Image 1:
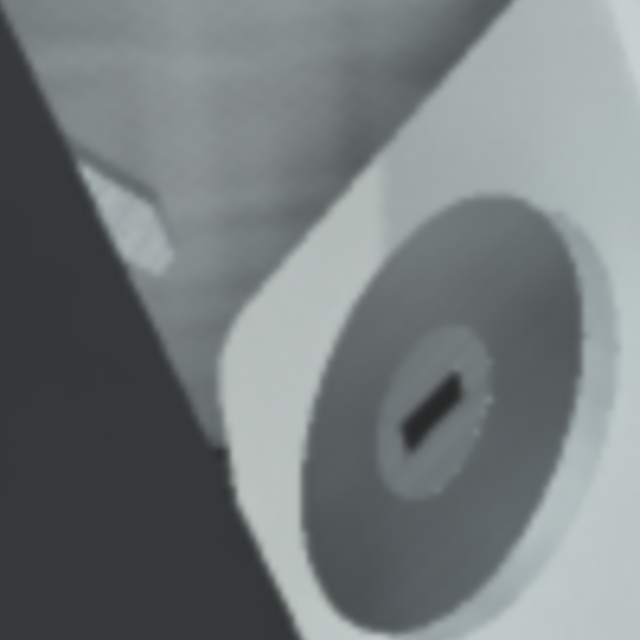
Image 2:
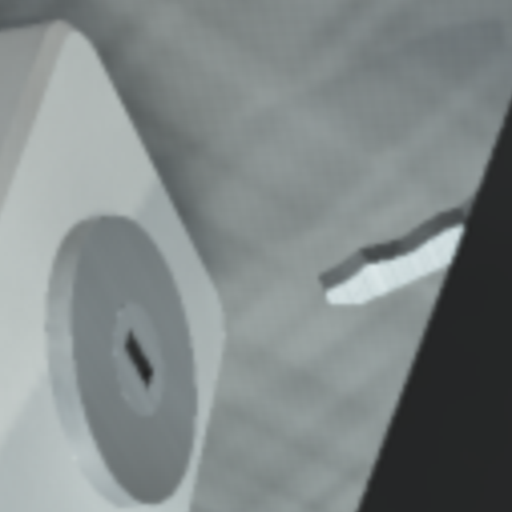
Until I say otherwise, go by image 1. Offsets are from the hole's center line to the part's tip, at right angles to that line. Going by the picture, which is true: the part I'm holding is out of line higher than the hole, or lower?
higher
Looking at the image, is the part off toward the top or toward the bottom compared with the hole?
It's off toward the top of the image.
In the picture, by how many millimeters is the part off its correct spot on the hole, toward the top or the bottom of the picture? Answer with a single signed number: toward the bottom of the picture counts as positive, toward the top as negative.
-3.9 mm
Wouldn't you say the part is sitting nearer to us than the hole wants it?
No
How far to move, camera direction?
4.9 mm toward the camera.
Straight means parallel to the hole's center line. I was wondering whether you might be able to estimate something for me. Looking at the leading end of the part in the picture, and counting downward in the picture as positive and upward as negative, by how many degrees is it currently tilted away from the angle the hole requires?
+12°
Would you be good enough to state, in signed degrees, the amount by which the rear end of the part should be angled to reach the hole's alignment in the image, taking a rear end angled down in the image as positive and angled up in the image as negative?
+12°
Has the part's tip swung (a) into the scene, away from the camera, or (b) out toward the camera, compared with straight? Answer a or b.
b
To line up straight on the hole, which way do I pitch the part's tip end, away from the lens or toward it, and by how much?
Away from the lens, 18°
